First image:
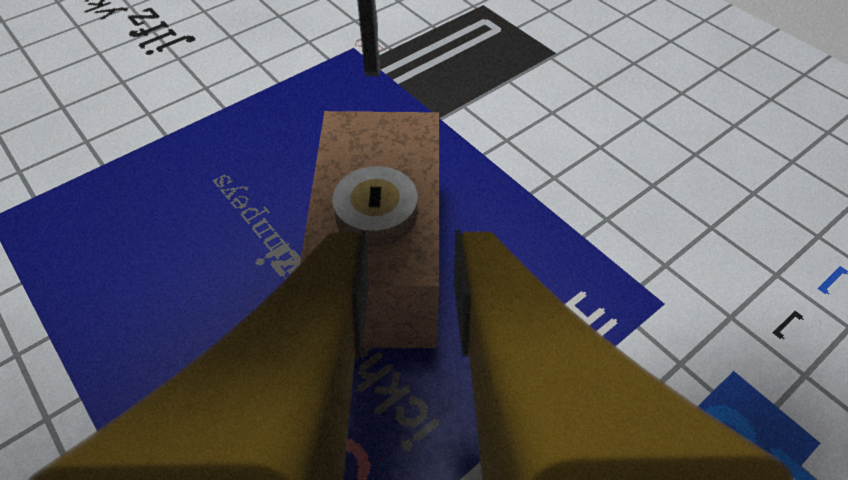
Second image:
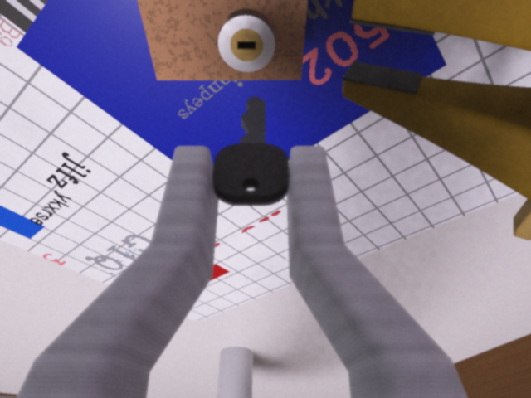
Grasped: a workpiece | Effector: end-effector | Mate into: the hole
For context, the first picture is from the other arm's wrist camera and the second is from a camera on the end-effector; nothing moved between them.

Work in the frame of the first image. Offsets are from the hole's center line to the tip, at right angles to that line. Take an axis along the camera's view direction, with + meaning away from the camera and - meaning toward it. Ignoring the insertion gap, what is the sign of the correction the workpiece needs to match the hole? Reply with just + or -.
+
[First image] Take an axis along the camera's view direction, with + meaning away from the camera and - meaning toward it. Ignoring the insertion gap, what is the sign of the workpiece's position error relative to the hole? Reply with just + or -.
-
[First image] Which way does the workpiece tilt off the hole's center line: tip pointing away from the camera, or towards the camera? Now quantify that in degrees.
0 degrees
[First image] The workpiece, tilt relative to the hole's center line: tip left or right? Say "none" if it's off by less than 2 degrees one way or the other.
none
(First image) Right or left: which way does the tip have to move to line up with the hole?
left
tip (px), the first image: (373, 73)
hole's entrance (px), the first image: (375, 197)
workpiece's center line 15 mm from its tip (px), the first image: (367, 6)
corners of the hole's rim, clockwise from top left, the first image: (370, 186), (381, 186), (380, 207), (368, 207)
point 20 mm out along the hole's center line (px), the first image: (370, 140)
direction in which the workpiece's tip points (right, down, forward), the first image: [0.01, 0.61, 0.79]
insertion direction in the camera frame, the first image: [0.00, 0.61, 0.80]
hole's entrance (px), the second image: (246, 45)
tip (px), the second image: (254, 100)
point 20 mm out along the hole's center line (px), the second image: (244, 71)
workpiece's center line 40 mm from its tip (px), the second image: (250, 198)
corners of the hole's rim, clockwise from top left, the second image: (237, 41), (255, 41), (256, 49), (237, 49)
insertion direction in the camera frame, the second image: [0.00, -0.74, 0.67]
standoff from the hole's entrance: 42.3 mm
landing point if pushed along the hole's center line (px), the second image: (256, 39)
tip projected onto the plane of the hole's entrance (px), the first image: (383, 208)
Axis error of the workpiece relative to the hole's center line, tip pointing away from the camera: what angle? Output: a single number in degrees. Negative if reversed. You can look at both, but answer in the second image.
-1
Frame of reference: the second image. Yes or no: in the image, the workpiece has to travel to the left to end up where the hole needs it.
Yes
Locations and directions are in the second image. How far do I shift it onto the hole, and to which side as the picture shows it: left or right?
3.6 mm to the left
